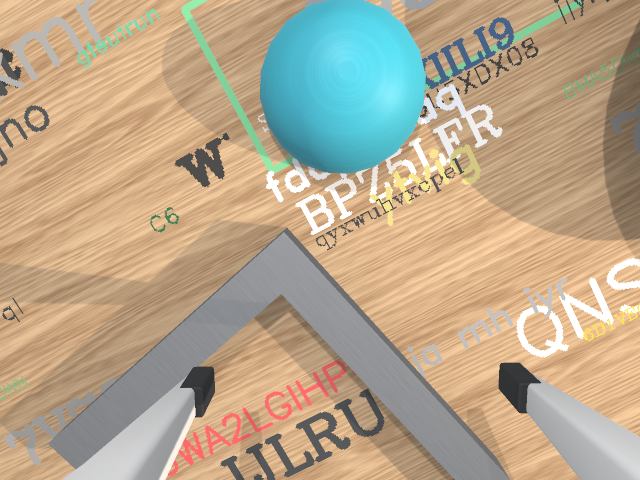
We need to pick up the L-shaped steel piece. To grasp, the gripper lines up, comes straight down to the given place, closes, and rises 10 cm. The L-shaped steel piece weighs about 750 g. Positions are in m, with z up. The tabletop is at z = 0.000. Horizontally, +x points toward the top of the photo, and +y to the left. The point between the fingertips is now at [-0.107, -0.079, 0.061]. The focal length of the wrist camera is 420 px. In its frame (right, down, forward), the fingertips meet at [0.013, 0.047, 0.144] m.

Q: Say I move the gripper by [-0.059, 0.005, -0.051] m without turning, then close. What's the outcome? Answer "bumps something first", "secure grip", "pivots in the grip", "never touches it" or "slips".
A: bumps something first
